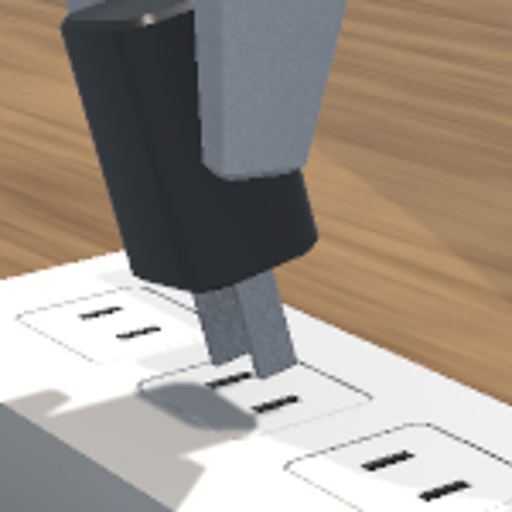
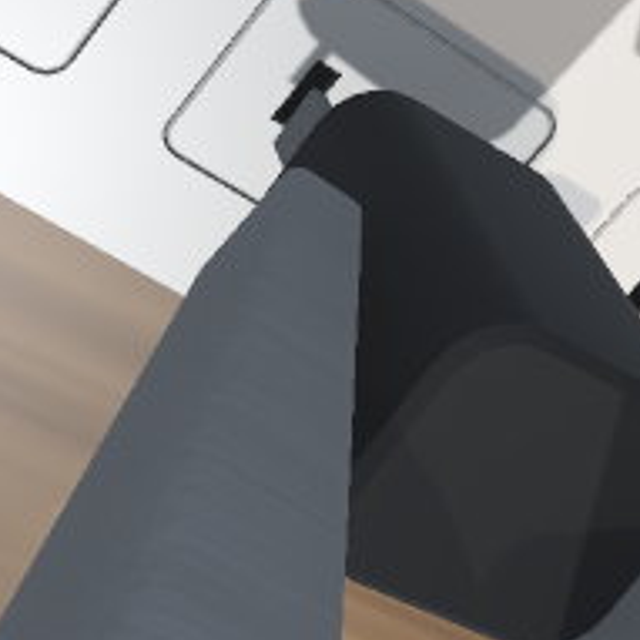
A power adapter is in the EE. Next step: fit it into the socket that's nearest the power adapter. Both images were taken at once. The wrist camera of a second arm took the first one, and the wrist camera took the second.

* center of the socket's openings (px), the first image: (253, 391)
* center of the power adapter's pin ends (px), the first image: (254, 366)
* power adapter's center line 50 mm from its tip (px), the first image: (161, 28)
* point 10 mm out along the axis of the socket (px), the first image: (248, 326)
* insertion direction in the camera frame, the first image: [0.05, 0.92, 0.40]
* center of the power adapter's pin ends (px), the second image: (355, 149)
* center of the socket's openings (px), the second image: (362, 131)
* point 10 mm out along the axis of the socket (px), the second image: (366, 185)
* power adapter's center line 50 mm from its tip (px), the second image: (513, 467)
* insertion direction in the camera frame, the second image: [-0.13, -0.50, 0.86]
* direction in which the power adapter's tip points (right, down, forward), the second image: [-0.31, -0.45, 0.84]
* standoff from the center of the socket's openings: 0.4 cm
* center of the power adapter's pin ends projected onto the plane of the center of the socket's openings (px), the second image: (353, 127)
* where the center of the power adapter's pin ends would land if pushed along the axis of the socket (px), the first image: (256, 393)
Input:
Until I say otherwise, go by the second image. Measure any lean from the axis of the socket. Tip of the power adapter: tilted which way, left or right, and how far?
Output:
11° to the left
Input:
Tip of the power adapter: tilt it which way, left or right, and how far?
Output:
11° to the right
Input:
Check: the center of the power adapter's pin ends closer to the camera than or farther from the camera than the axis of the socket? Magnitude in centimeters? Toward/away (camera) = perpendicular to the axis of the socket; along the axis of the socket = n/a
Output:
closer, 0.1 cm
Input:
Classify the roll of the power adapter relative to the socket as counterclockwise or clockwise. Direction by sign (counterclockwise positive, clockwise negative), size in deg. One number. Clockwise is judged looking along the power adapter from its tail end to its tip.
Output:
0
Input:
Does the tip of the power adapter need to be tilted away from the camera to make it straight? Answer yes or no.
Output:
no
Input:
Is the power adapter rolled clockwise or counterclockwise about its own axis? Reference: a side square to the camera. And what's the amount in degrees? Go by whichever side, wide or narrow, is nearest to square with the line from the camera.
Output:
counterclockwise, 31 degrees
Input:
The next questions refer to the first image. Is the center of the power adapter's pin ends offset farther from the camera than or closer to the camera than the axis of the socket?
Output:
closer
